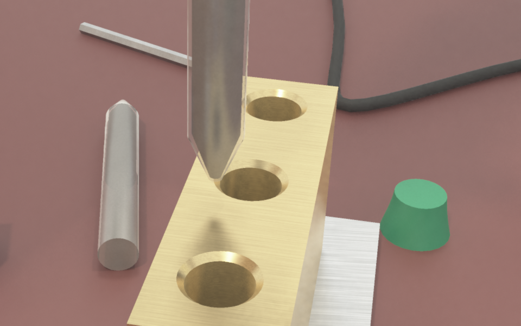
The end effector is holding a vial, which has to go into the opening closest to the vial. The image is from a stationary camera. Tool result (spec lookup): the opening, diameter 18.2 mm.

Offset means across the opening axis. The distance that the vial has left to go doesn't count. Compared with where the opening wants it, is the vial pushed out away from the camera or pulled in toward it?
Pulled in

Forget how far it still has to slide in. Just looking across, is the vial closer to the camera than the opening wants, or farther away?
closer

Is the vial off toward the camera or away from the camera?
toward the camera

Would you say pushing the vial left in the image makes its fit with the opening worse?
Yes
